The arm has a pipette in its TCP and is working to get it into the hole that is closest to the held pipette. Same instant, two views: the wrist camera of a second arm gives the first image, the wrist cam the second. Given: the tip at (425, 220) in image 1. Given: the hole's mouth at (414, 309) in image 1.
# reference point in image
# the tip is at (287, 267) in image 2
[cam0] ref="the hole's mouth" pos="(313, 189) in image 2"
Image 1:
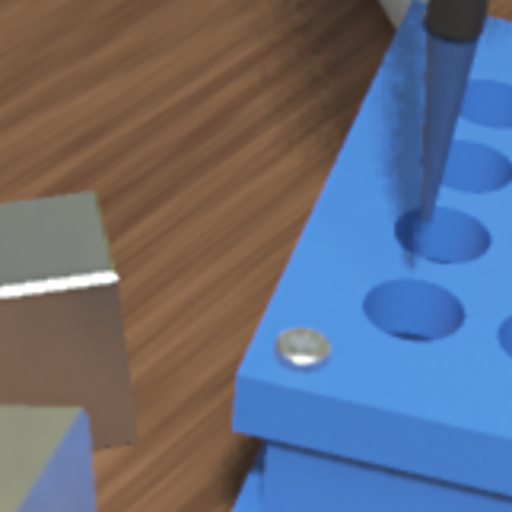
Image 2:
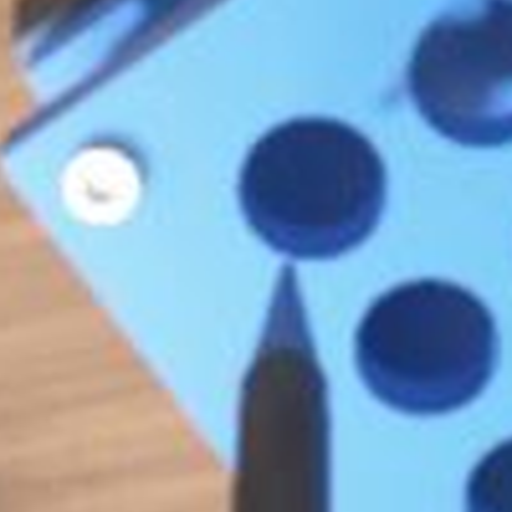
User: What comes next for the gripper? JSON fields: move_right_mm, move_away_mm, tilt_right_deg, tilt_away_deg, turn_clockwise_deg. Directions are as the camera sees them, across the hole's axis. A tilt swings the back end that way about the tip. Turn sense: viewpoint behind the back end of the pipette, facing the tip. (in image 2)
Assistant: {"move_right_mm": 1.7, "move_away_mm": -1.4, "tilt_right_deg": 0, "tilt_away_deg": 0, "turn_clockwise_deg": 0}
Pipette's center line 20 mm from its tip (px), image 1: (450, 54)
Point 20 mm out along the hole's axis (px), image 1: (437, 155)
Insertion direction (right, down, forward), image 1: [-0.16, 0.74, 0.65]
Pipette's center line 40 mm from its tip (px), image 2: (281, 501)
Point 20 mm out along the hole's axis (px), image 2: (312, 282)
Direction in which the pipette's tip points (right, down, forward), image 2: [0.02, -0.47, 0.88]
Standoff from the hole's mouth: 13 mm
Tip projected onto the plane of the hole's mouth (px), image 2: (289, 206)
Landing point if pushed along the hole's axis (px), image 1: (411, 321)
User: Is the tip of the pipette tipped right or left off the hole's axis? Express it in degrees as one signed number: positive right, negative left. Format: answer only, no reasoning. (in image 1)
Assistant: 0
